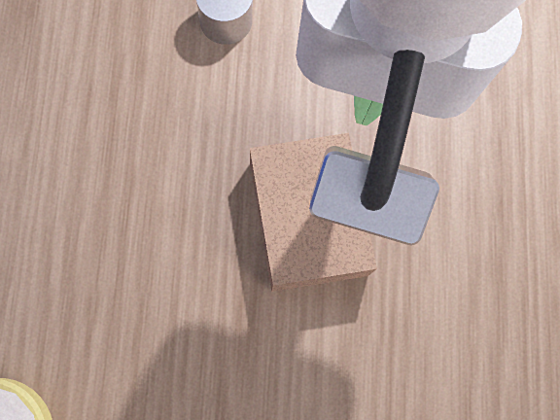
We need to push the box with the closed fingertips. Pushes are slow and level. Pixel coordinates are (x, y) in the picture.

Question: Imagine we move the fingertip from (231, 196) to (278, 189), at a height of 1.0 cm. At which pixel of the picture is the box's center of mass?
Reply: (309, 213)

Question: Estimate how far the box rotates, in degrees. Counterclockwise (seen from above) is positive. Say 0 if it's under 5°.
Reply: -17
